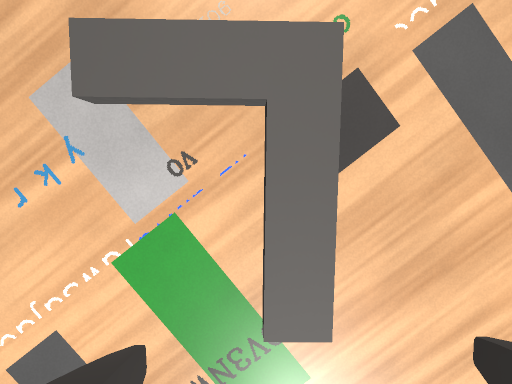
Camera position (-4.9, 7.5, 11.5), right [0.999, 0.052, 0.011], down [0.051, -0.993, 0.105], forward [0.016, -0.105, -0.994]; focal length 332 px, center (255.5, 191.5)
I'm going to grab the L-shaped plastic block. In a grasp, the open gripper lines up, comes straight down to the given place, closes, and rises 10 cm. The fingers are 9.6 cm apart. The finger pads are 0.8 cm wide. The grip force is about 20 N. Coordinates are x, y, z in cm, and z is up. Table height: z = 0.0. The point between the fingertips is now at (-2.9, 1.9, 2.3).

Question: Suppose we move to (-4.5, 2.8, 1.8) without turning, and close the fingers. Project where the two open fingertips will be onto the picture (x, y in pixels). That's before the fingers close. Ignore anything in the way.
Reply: (100, 317) and (416, 309)

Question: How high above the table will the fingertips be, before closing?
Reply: 1.8 cm

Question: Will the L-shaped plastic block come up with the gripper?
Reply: No.

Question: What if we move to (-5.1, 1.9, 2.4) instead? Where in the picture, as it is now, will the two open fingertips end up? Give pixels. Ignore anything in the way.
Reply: (66, 356) and (400, 348)

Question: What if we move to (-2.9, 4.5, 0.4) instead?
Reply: (165, 252) and (445, 246)

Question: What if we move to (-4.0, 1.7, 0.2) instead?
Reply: (133, 326) and (403, 319)
